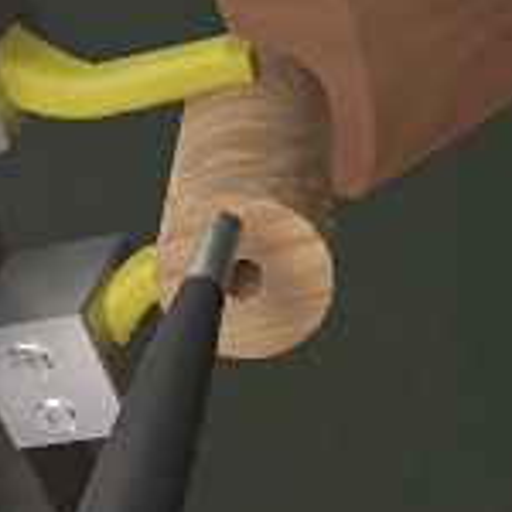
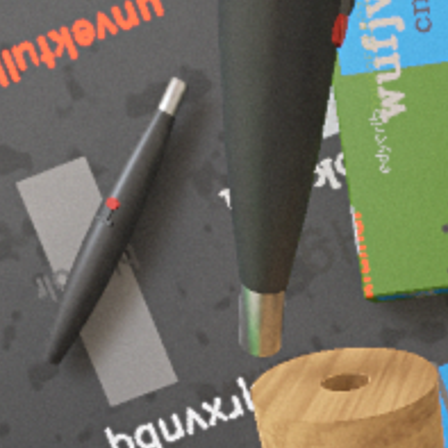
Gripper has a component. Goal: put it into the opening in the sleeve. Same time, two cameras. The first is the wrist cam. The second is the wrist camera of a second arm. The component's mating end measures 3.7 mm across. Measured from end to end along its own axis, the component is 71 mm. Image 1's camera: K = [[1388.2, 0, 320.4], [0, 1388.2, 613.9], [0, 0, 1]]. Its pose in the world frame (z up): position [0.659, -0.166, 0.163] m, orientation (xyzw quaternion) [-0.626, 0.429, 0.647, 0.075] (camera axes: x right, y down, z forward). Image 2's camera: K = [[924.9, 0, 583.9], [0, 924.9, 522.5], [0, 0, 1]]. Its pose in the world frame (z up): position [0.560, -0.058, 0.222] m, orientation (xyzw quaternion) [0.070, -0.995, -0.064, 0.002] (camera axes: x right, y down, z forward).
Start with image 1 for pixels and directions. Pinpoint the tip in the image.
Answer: (225, 223)
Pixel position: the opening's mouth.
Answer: (243, 280)
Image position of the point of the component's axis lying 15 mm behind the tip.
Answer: (180, 359)
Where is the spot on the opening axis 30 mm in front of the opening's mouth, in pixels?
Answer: (227, 465)
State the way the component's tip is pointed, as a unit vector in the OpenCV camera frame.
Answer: [0.22, -0.89, 0.41]
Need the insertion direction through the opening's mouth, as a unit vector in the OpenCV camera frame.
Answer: [0.00, -0.67, 0.75]
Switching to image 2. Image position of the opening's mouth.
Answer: (345, 381)
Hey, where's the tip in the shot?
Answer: (260, 343)
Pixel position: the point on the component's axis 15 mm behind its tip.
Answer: (268, 206)
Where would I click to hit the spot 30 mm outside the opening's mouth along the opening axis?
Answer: (287, 18)
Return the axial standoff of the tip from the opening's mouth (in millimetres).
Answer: 3.6
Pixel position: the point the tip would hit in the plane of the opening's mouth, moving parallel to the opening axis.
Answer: (267, 378)
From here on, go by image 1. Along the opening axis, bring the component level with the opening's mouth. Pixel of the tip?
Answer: (227, 206)
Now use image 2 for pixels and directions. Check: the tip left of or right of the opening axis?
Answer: Left
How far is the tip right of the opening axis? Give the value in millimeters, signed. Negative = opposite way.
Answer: -6.9
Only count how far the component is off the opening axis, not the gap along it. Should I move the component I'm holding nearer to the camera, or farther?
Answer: I should move it nearer.
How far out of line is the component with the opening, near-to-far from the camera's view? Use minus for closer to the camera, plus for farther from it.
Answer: +3.1 mm
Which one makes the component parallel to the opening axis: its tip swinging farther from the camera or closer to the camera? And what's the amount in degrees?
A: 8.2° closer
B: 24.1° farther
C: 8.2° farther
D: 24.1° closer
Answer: D
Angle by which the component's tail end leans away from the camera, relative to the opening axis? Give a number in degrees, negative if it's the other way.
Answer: -24.1
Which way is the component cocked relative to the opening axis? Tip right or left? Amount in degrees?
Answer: 11.6° left
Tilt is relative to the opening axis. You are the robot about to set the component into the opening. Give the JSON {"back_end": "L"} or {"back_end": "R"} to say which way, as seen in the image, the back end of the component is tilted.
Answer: {"back_end": "R"}
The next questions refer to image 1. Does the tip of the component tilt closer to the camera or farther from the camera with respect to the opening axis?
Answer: Closer
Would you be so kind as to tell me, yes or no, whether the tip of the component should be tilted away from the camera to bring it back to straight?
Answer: Yes
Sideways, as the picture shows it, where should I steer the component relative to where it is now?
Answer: Further right
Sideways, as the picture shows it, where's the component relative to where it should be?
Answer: Too far left
